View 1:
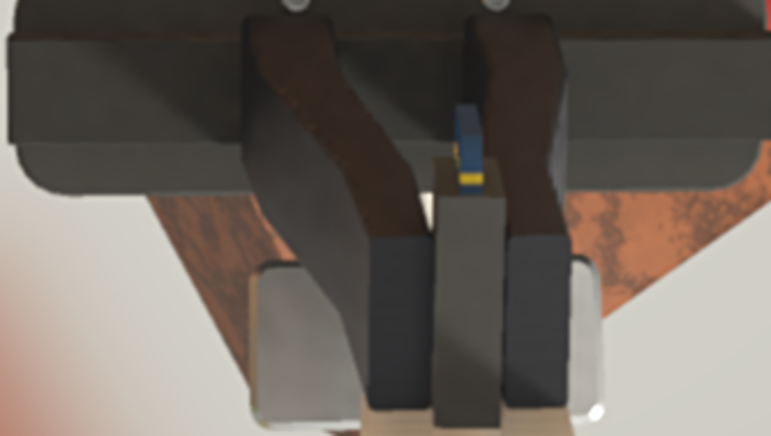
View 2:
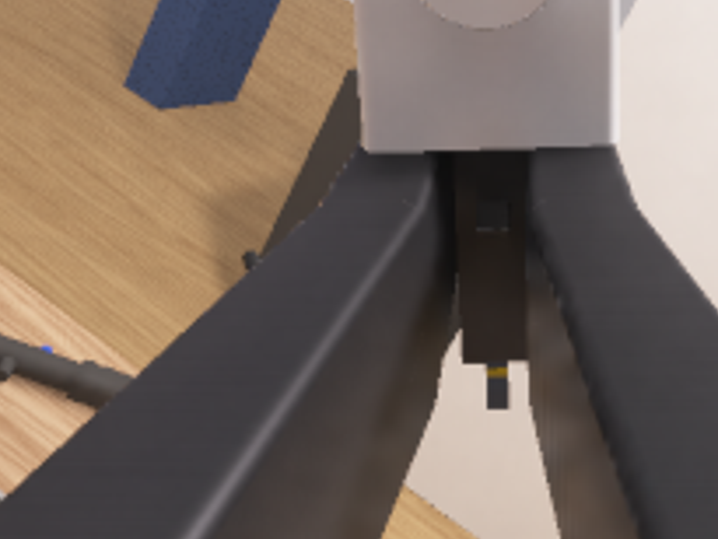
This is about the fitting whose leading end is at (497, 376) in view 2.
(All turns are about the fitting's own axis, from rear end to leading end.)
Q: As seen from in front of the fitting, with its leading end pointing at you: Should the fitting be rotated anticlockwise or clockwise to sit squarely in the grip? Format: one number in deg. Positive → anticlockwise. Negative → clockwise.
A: +4

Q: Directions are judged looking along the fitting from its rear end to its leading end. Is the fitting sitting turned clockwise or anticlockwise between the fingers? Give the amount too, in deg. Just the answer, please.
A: anticlockwise, 4°
